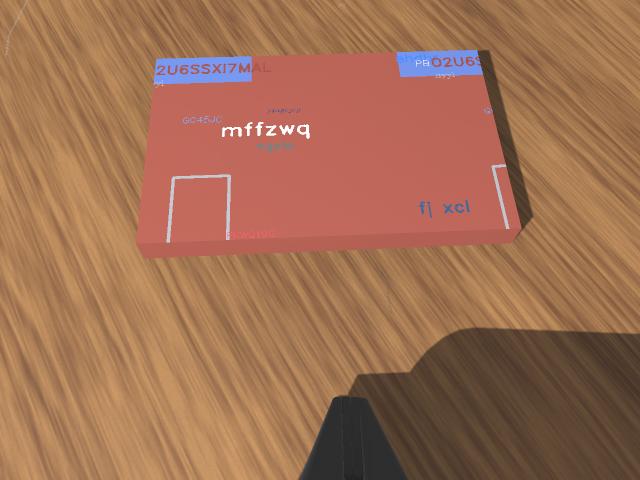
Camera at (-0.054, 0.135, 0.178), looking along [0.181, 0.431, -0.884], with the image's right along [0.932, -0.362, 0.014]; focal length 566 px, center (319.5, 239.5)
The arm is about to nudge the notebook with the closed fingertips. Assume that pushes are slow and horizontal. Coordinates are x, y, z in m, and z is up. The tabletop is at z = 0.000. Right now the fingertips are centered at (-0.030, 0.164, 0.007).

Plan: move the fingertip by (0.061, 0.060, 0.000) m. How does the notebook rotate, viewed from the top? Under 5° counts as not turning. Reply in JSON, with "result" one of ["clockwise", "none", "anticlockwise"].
{"result": "anticlockwise"}
